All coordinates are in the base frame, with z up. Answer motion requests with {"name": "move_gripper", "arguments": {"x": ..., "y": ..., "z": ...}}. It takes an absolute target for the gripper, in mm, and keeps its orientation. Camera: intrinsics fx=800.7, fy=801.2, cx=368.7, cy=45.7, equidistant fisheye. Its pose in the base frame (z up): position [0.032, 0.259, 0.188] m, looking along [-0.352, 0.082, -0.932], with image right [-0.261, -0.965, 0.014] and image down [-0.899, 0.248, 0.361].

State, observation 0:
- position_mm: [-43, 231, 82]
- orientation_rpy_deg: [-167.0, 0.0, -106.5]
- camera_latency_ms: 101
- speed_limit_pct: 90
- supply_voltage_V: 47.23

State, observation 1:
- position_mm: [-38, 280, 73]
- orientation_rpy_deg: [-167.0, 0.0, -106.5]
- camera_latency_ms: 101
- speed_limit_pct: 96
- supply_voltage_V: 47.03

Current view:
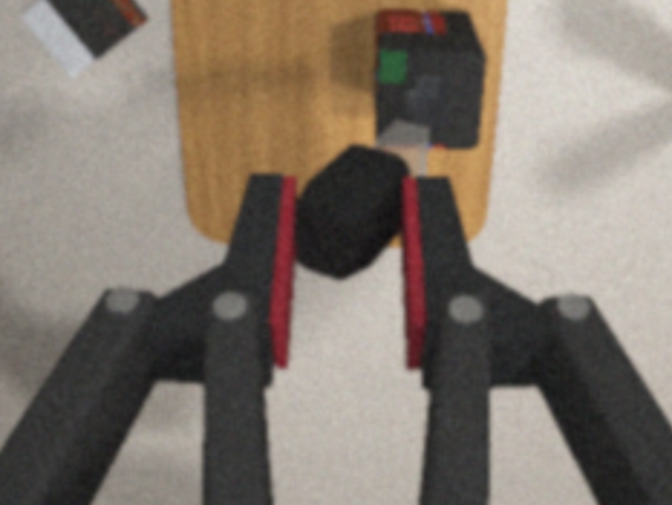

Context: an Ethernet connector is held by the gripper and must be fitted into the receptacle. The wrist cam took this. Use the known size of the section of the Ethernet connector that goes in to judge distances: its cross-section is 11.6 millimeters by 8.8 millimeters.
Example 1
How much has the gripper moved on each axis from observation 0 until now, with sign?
[5, 49, -9]
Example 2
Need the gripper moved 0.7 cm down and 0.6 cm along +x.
{"name": "move_gripper", "arguments": {"x": -32, "y": 280, "z": 66}}
